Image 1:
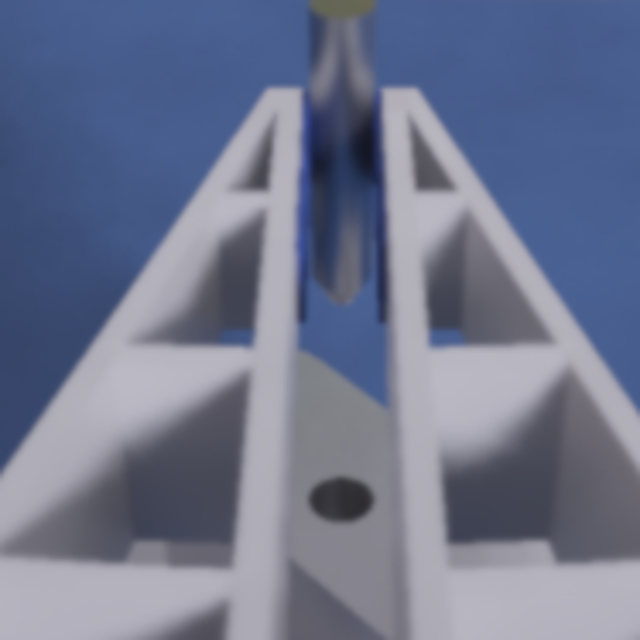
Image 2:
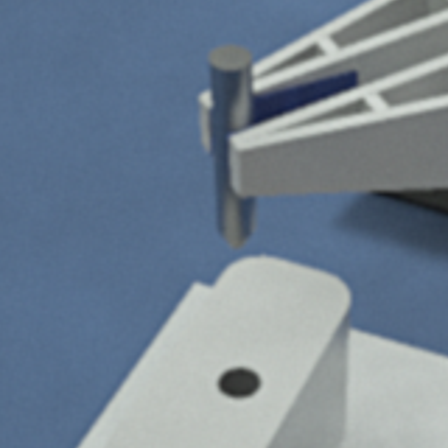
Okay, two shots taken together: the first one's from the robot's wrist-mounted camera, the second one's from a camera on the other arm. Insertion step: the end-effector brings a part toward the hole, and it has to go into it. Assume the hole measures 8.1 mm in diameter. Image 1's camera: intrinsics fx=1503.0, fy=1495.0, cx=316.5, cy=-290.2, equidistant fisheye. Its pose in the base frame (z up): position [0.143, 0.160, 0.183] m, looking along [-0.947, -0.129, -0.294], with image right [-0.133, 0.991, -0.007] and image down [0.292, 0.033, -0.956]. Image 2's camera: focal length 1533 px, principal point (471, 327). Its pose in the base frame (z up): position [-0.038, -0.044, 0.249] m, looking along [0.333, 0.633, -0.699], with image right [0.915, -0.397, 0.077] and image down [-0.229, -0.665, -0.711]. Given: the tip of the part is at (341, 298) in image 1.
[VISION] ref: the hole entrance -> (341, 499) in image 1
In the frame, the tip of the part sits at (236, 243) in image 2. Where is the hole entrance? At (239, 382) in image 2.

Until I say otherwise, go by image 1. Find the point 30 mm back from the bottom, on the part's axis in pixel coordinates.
(342, 68)

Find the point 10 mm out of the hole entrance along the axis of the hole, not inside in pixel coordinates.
(341, 444)

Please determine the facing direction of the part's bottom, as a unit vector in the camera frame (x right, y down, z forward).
[0.01, 0.95, 0.30]

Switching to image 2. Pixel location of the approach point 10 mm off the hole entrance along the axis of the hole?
(237, 344)

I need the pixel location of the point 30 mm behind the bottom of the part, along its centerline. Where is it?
(232, 98)

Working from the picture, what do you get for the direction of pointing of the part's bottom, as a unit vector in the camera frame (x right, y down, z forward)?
[-0.08, 0.71, 0.70]

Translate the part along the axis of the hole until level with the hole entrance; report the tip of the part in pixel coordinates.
(242, 382)

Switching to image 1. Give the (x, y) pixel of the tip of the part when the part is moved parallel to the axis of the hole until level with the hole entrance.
(341, 503)

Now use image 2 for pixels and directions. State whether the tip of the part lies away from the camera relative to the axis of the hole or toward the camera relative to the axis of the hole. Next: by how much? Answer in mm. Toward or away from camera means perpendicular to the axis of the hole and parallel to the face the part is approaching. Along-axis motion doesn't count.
away, 0.2 mm
